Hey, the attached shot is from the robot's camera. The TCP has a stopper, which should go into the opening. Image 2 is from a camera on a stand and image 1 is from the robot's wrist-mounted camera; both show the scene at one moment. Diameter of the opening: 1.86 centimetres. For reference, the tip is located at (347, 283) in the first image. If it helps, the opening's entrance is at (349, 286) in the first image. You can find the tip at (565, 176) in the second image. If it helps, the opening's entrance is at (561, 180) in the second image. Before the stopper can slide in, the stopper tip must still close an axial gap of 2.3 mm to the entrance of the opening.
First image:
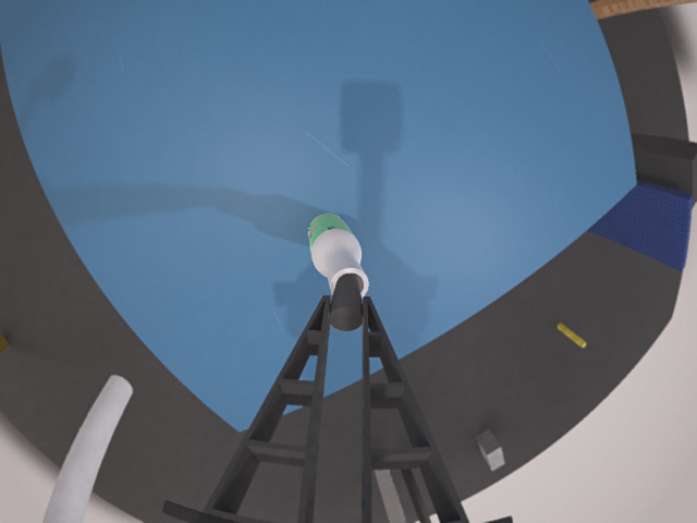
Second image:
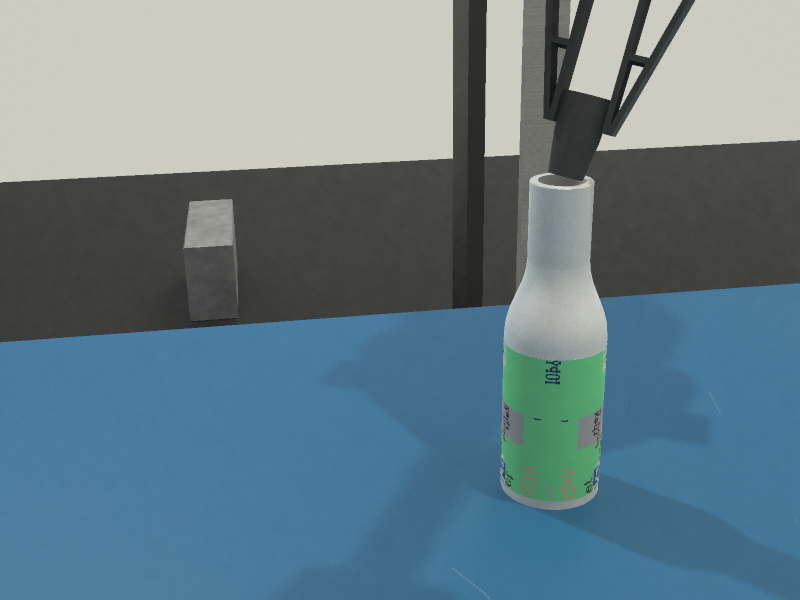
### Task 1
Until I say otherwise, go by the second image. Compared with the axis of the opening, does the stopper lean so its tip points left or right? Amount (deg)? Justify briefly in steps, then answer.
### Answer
Tip at (565, 176)
30 mm back along its center line: (587, 99)
If it were straight, that would be at (568, 97)
The difference has a component of 18.8 px right
At about 2.71 px/mm, that's 18.8 / 2.71 = 6.9 mm
Its tail end leans asin(6.9 / 30) = 13° that way, so its tip points left
=> left, 13°
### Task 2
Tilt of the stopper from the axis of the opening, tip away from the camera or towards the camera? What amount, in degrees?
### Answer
towards, 12°
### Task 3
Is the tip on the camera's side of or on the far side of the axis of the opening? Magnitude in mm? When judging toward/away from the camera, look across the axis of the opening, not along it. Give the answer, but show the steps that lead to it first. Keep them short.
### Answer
The second image: tip at (565, 176), opening at (561, 180)
The first image: tip at (347, 283), opening at (349, 286)
Let g be the gap along the axis, d the offset away from the second image's camera, and s the offset to the right in the second image
s ≈ 1.2 mm
In the second image it looks 1.4 mm out along the axis: 0.97 g + 0.25 d = 1.4
In the first image it looks -2.0 mm out along the axis: 0.46 g + 0.88 d - 0.16 s = -2.0
Solving: g = 2.3 mm, d = -3.2 mm
=> camera's side, 3.2 mm
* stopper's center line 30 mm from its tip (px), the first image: (345, 317)
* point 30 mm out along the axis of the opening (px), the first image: (359, 309)
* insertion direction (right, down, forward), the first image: [-0.17, -0.35, 0.92]
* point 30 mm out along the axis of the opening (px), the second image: (565, 102)
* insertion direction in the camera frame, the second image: [0.02, 0.93, 0.36]
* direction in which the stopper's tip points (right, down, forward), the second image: [-0.24, 0.95, 0.19]
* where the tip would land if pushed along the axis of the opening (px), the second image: (565, 182)
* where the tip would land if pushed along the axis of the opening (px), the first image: (347, 282)
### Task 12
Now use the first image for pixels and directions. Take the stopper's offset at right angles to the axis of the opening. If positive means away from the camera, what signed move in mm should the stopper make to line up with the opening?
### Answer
+3.4 mm
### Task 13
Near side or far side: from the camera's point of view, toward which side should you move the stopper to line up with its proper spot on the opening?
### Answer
Far side
